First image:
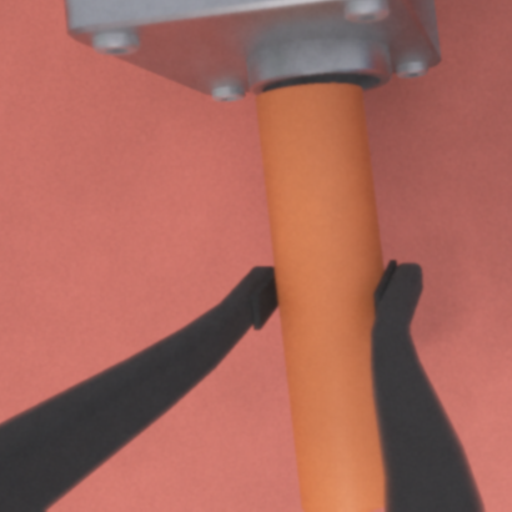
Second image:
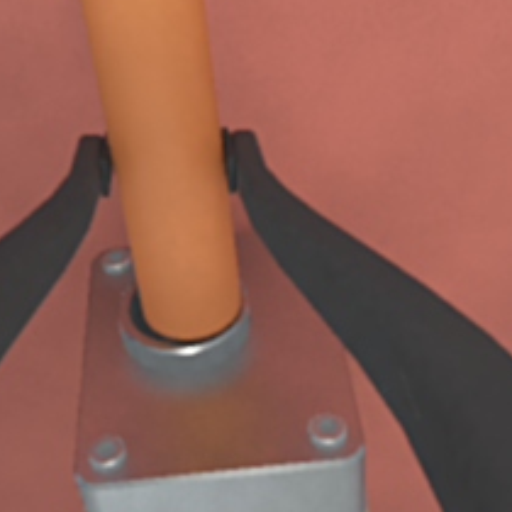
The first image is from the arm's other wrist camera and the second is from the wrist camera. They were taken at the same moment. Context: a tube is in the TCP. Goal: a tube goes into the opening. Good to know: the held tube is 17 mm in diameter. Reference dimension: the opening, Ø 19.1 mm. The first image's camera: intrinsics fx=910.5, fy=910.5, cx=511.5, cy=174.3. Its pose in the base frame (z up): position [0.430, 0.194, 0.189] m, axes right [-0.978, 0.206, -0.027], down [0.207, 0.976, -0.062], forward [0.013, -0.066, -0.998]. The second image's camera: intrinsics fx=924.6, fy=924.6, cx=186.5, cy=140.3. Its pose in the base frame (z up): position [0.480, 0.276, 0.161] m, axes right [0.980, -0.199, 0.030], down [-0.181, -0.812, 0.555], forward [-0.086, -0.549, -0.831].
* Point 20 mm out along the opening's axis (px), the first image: (336, 207)
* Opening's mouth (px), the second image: (181, 303)
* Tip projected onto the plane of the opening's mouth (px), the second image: (192, 307)
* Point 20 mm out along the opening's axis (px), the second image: (166, 214)
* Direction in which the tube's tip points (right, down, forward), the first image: [-0.13, -0.99, 0.06]
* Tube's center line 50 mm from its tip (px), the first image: (345, 404)
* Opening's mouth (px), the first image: (322, 86)
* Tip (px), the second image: (191, 302)
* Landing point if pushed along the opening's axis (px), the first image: (308, 86)
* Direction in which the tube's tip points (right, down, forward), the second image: [0.12, 0.82, 0.55]
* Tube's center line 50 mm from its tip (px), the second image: (150, 49)
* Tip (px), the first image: (309, 94)
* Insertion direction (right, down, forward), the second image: [0.12, 0.82, 0.55]
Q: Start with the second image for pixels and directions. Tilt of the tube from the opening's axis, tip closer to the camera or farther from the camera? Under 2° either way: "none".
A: none
